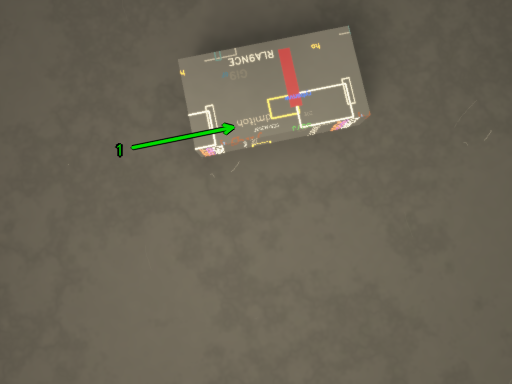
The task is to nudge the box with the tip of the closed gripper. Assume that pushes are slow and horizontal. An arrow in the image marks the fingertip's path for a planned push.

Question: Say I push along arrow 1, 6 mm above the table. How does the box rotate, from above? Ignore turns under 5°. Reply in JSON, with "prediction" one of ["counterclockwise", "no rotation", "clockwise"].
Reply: {"prediction": "counterclockwise"}
